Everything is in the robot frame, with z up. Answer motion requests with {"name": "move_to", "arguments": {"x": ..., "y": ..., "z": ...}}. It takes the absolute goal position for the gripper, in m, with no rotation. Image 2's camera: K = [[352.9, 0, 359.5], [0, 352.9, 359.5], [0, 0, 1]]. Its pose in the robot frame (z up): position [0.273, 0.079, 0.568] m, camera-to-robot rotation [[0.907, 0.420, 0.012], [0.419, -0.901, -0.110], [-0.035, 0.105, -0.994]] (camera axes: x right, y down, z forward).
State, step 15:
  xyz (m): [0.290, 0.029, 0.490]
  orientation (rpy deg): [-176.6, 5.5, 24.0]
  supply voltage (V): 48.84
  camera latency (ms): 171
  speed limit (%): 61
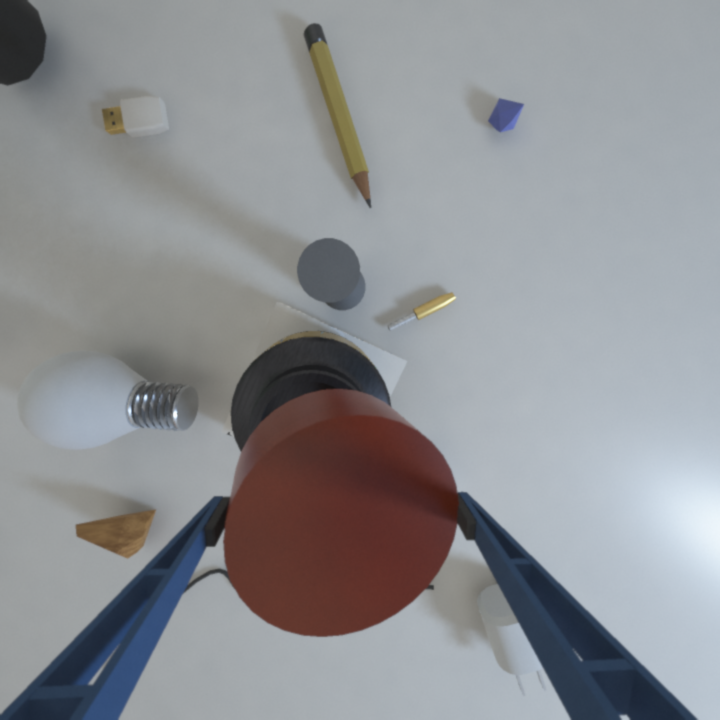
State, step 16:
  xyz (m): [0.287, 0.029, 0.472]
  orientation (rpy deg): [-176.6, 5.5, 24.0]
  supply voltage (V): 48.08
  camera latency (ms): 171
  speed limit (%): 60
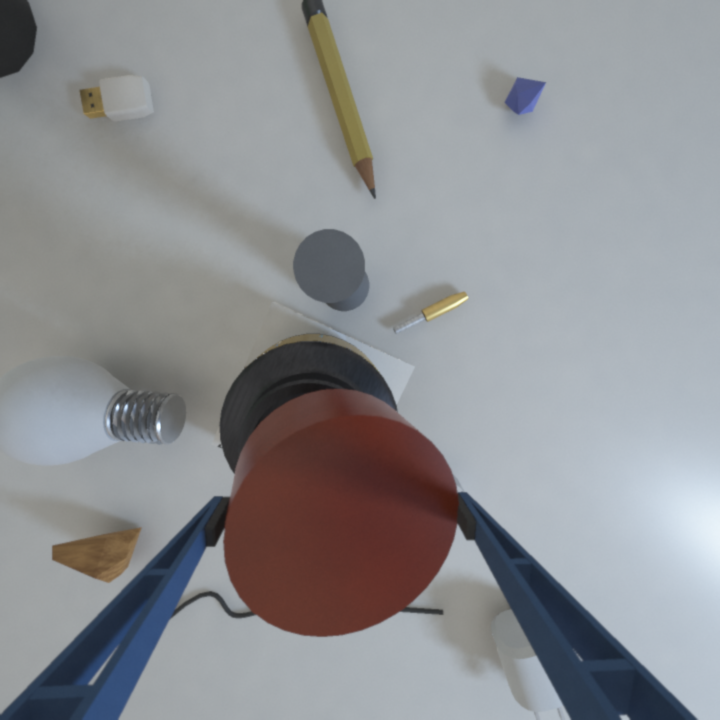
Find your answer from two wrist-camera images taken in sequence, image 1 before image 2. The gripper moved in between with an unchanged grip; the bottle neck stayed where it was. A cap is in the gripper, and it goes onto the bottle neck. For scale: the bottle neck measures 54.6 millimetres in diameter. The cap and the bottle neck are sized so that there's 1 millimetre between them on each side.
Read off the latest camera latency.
171 ms
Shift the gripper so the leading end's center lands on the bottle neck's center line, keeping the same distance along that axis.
{"name": "move_to", "arguments": {"x": 0.279, "y": 0.026, "z": 0.473}}
